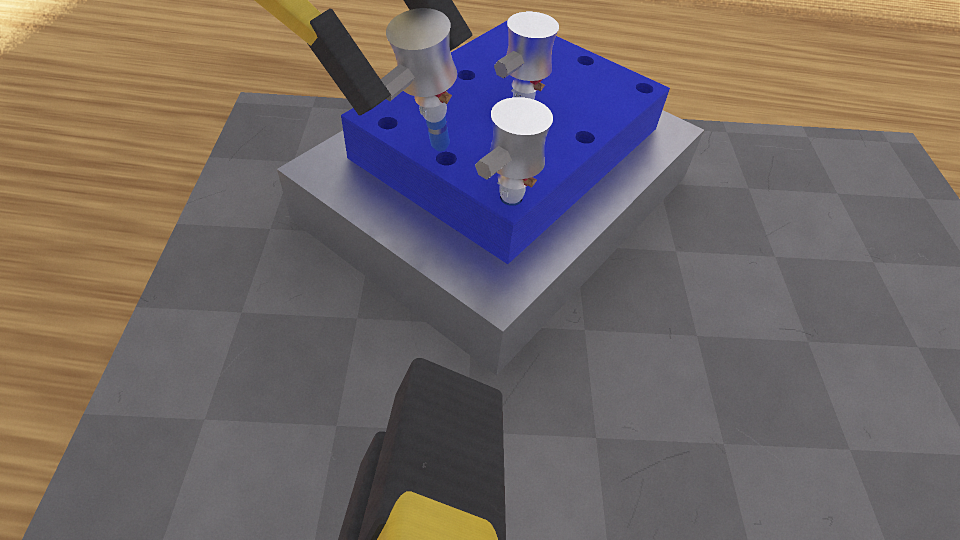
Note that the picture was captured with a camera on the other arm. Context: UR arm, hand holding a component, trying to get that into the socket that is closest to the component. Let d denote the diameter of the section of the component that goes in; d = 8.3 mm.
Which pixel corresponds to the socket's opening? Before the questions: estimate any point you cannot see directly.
(446, 158)
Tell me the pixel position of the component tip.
(441, 146)
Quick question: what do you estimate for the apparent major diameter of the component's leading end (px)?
13
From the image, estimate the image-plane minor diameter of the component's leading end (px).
9
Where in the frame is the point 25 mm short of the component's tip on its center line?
(432, 103)
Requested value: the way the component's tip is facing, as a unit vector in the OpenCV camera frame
[0.08, 0.52, 0.85]
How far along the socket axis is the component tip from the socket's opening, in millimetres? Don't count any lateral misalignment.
7.1 mm
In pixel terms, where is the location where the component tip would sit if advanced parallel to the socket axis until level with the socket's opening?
(441, 159)
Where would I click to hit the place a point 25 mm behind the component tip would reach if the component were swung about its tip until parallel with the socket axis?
(441, 97)
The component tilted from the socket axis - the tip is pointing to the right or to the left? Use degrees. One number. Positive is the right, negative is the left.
8
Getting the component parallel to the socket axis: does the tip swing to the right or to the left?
left
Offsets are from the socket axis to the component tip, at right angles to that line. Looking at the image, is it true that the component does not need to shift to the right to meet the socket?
No
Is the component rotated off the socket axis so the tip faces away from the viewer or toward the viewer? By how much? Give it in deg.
8 deg away
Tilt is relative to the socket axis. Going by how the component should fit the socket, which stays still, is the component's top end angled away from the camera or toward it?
The top end is angled 8 degrees toward the camera.
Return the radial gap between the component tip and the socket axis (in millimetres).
2.4
